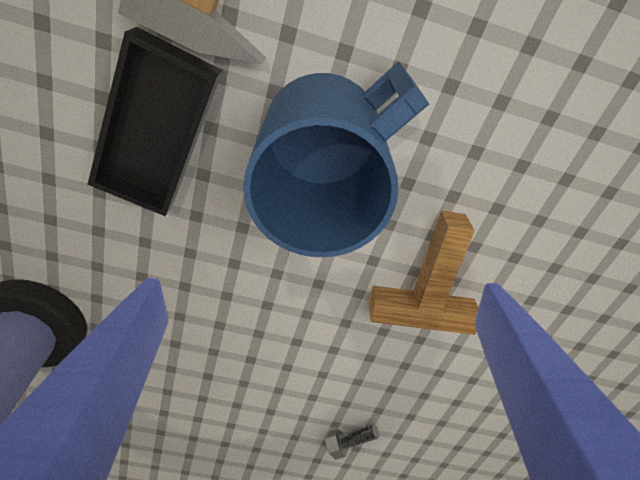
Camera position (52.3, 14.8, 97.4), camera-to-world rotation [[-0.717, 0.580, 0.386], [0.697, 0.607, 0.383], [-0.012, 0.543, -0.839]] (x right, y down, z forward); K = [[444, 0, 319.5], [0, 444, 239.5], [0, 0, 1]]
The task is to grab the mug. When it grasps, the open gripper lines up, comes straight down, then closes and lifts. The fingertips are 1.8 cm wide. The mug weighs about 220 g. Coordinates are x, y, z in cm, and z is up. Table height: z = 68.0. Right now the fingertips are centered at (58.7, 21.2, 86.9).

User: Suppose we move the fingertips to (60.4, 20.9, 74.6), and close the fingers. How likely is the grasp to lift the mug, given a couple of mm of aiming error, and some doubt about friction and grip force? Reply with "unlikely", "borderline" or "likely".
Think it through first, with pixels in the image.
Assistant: Open fingertips: (209, 166) and (385, 168)
Their height above the table: 6.6 cm
Way in: a finger hits the mug at (393, 176).
Answer: unlikely

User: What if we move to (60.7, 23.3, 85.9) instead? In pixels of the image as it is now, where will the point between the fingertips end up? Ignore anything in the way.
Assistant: (322, 343)

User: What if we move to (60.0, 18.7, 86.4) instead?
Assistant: (237, 266)

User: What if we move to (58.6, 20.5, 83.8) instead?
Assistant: (311, 230)

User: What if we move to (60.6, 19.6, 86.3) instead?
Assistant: (245, 293)

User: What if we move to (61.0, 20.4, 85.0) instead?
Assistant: (261, 286)

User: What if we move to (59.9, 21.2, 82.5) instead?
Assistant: (301, 244)

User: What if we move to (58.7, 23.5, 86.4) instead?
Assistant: (369, 328)
